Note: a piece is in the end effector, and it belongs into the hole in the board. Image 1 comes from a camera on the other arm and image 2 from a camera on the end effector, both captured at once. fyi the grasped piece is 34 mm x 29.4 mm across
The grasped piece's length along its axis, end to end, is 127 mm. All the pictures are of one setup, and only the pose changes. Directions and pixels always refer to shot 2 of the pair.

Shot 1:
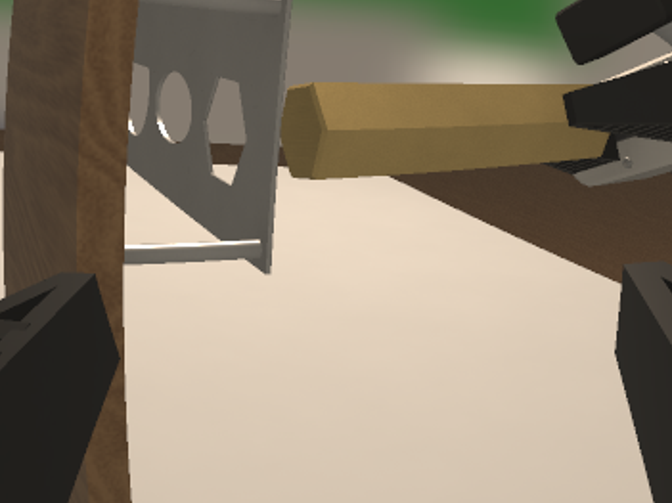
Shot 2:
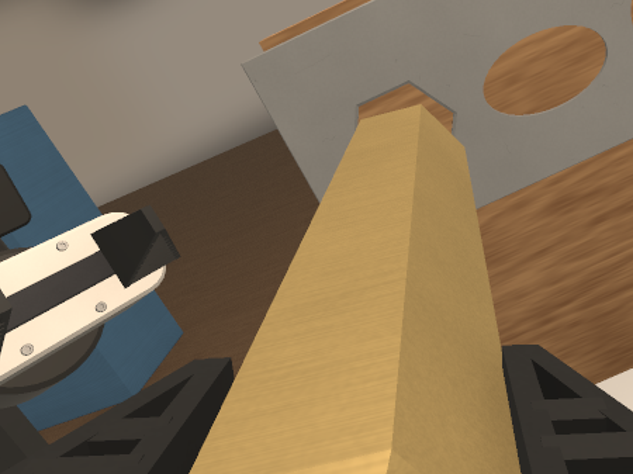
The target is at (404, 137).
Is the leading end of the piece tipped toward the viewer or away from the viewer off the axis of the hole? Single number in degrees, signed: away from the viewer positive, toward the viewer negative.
1
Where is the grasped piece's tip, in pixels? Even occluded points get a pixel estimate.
(405, 160)
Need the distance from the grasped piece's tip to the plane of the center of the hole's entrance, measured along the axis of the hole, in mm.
24 mm

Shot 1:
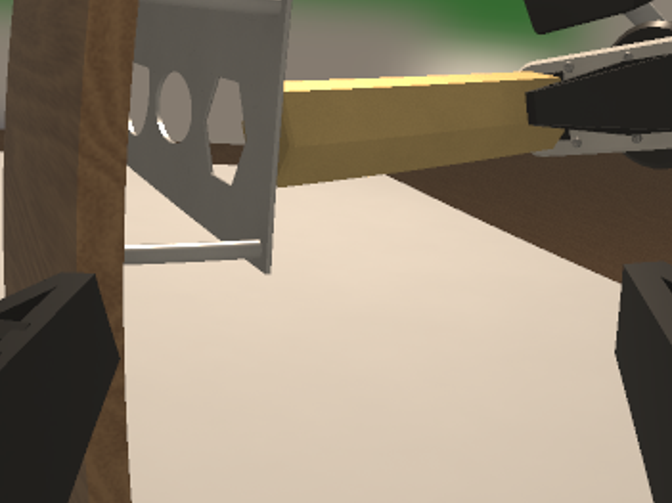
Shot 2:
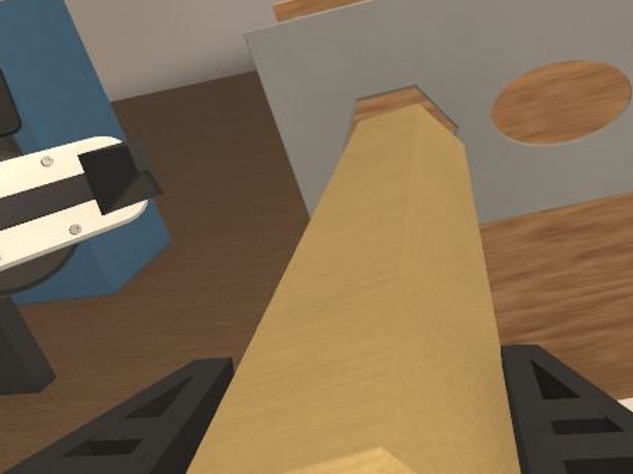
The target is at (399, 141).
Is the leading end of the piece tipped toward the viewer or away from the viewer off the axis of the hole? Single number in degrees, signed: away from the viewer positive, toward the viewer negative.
5
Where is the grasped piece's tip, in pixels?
(405, 160)
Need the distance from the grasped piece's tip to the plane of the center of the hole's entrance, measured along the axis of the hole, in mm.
13 mm

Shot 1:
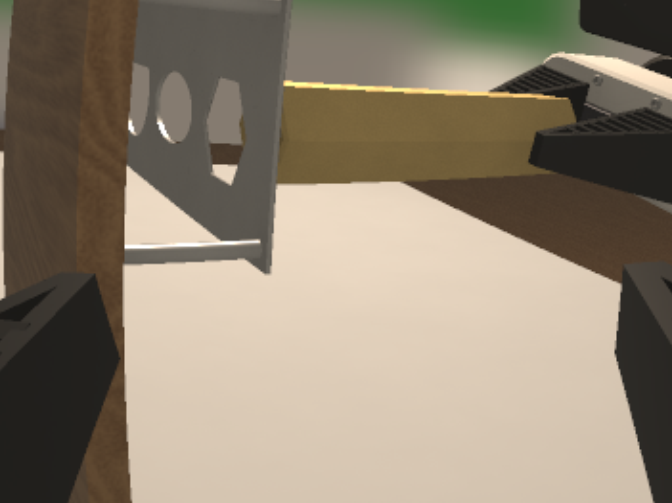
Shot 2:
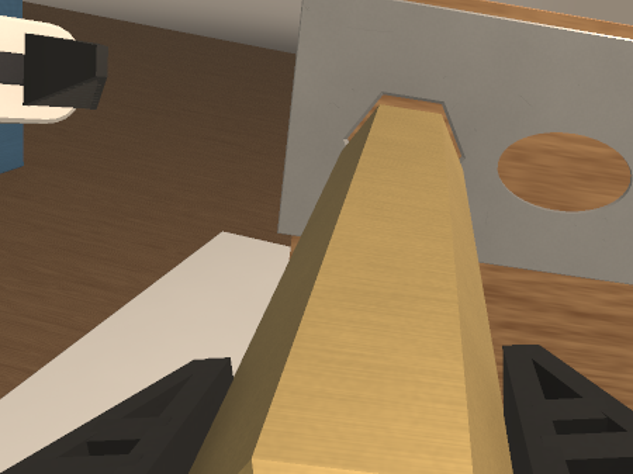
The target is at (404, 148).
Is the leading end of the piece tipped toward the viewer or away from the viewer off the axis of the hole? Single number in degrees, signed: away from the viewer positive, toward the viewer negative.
0
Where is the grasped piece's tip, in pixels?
(402, 159)
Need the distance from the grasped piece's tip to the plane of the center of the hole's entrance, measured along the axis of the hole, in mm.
10 mm

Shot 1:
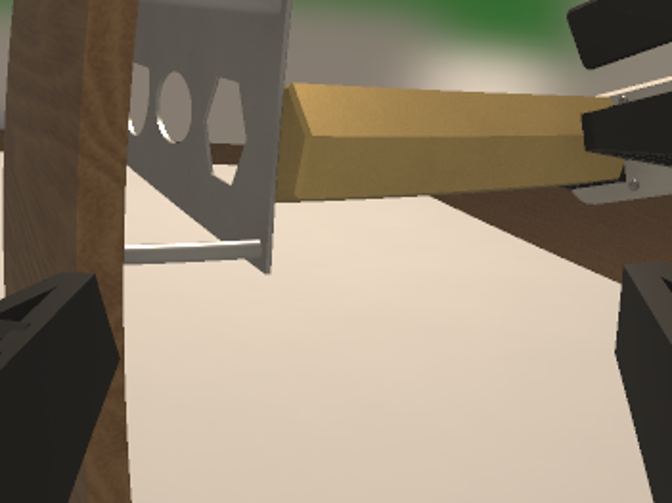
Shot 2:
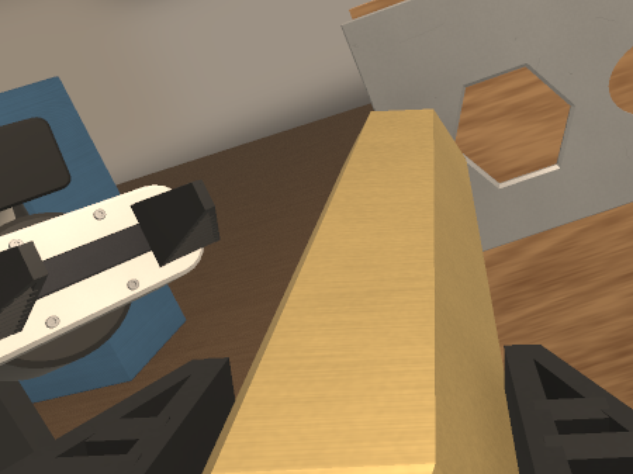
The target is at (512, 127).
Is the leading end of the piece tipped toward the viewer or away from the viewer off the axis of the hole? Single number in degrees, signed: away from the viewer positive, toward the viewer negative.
0
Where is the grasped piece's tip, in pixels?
(405, 160)
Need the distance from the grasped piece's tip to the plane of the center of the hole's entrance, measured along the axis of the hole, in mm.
1 mm
